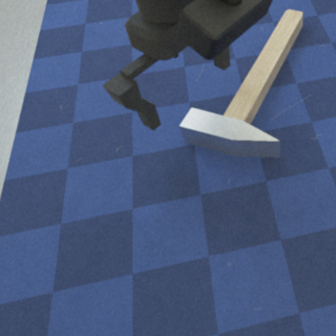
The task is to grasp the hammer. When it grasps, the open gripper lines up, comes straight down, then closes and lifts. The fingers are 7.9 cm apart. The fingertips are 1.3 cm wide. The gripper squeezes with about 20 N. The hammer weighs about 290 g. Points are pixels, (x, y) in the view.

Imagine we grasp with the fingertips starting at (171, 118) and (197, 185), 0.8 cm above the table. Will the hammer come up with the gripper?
No
